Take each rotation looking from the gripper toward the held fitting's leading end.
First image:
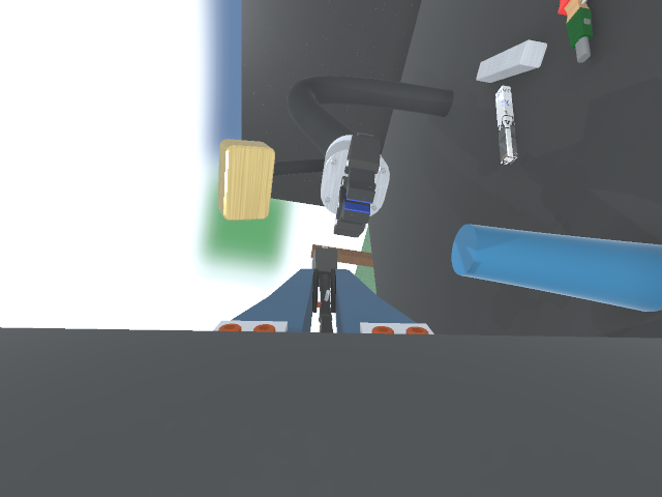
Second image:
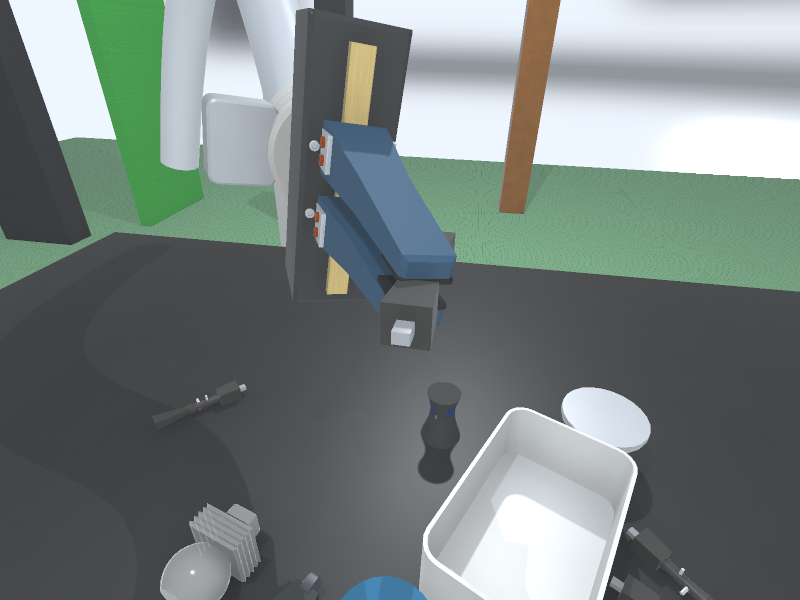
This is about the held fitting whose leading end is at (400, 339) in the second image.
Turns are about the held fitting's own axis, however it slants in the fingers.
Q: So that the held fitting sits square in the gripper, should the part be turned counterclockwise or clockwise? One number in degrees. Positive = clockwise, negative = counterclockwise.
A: -9
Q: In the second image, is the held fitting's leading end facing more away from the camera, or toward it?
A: Toward
